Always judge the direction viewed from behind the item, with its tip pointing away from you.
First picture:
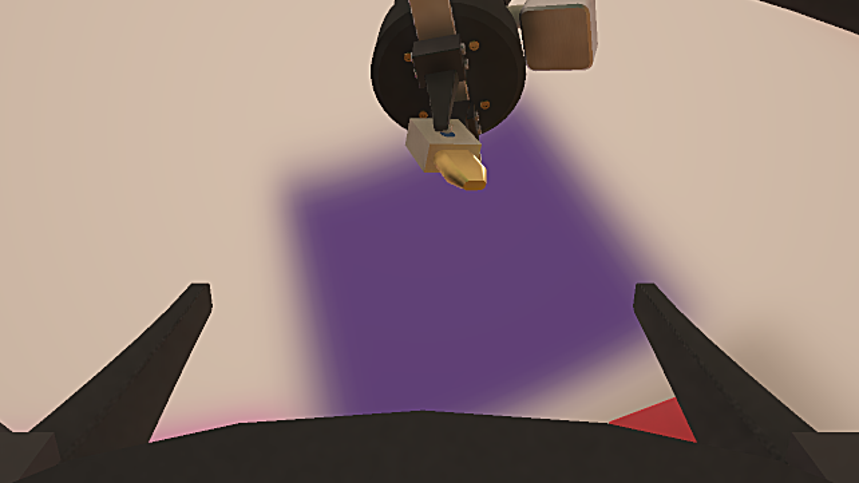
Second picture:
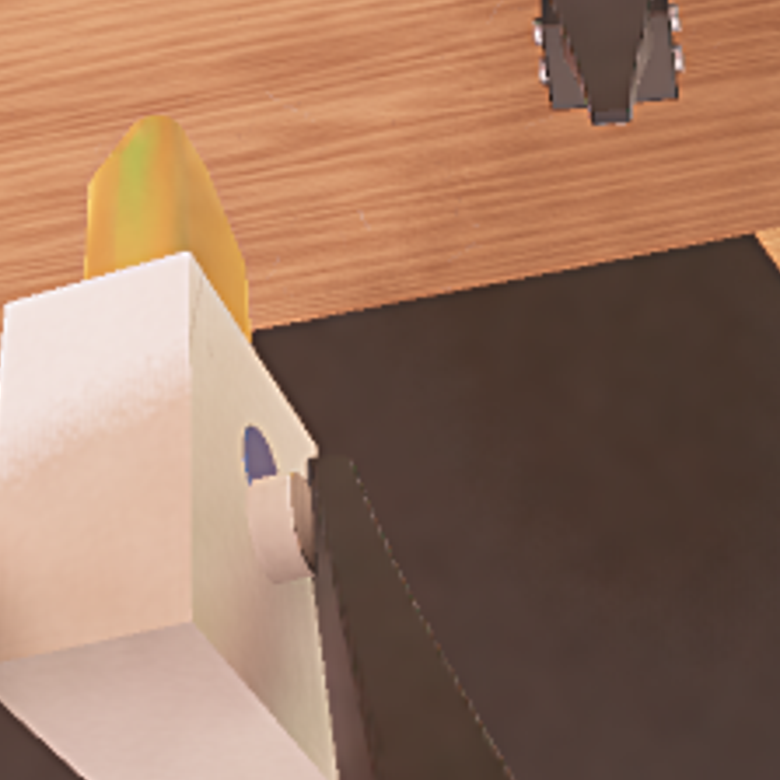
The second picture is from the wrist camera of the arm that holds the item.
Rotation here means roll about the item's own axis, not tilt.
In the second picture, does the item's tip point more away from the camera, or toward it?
away
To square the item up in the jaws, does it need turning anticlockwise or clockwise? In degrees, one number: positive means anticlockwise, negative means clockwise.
-24
